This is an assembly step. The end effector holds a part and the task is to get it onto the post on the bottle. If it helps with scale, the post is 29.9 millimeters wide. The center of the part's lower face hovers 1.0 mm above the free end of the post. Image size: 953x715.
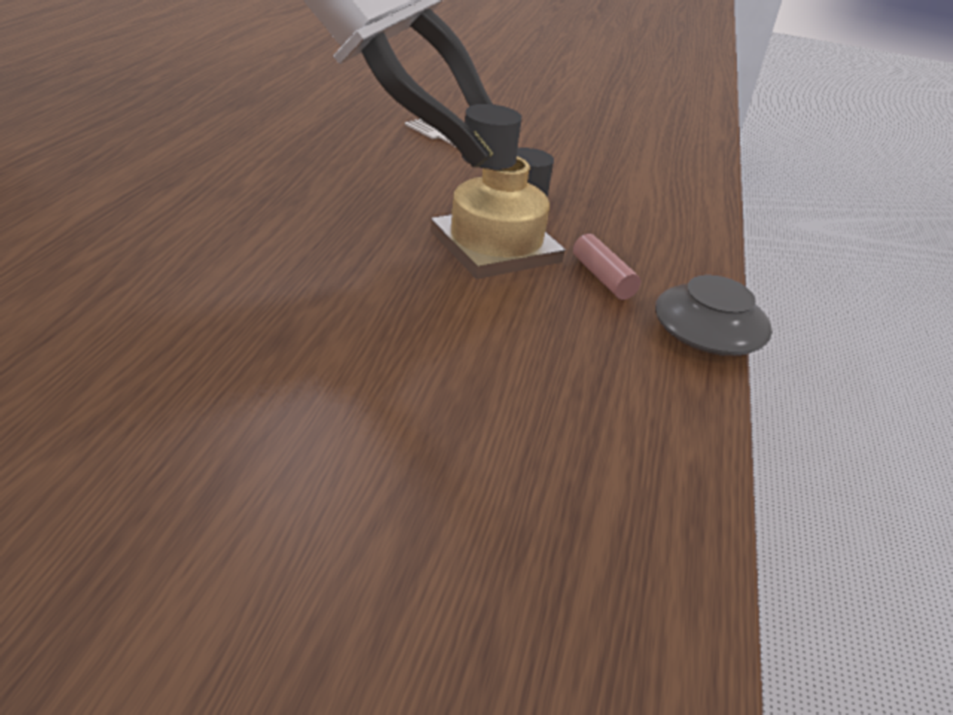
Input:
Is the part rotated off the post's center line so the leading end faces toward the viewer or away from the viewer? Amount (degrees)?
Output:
0°
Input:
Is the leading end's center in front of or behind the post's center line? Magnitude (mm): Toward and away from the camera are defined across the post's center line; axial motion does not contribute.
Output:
Can't tell exactly from this view: probably between 2.0 mm in front and 9.0 mm behind. A closer look or another angle would help.
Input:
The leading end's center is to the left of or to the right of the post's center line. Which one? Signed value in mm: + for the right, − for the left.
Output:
-12.1
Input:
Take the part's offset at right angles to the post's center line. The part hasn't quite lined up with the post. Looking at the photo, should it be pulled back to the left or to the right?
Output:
It should be pulled back to the right.
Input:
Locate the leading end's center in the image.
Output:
[488, 158]
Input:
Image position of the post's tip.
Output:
[506, 163]
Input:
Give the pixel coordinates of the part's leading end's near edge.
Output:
[486, 169]
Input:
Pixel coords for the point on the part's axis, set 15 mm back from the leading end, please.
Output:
[491, 136]
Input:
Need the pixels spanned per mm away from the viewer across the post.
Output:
0.6
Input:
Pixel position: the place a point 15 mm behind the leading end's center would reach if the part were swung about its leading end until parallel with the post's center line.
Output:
[491, 136]
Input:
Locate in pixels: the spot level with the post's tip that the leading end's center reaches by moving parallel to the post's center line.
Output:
[488, 159]
